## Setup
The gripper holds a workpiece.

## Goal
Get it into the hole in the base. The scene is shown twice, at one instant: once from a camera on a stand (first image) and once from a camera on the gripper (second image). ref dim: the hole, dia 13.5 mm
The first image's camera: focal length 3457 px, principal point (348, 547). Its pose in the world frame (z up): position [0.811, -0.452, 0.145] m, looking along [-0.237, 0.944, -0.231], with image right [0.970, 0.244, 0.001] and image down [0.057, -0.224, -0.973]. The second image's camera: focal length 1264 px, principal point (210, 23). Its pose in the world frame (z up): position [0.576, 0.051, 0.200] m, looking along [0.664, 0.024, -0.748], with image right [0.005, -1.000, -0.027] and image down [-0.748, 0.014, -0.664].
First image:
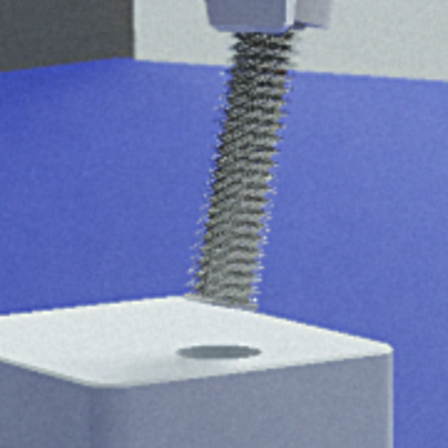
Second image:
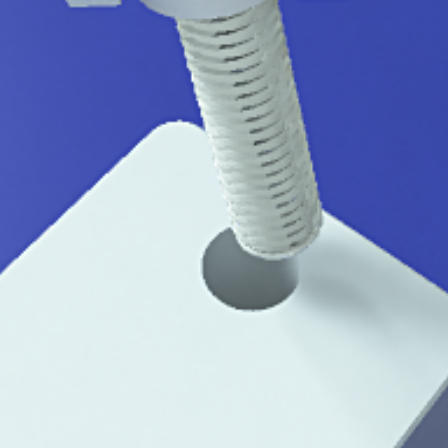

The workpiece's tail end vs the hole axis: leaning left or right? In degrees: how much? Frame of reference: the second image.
10° left
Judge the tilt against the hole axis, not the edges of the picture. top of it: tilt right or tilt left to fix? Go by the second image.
right
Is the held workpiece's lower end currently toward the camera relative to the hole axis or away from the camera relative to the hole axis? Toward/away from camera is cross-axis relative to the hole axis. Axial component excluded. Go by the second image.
Away
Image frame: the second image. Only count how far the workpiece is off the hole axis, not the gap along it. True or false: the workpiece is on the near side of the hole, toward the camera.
False
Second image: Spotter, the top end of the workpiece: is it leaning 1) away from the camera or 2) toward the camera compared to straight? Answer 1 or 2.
1
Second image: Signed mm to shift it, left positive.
3.5 mm
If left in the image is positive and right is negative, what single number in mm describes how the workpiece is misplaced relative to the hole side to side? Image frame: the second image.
-3.5 mm
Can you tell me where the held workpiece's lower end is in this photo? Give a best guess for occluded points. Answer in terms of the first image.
(219, 305)
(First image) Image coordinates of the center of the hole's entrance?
(218, 352)
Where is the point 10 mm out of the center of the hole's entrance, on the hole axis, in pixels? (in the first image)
(217, 287)
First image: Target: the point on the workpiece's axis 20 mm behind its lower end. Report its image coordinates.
(241, 175)
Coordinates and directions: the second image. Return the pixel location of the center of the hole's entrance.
(251, 265)
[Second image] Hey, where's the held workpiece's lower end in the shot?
(278, 225)
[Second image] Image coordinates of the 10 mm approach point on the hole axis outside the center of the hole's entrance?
(251, 225)
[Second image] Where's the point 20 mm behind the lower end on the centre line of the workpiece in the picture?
(252, 117)
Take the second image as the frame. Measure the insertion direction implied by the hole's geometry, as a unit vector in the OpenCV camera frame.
[0.03, 0.66, 0.75]
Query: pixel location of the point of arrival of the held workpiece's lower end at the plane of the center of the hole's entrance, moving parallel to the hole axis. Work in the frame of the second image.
(277, 257)
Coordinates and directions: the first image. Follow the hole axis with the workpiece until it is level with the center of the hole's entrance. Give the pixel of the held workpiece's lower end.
(220, 356)
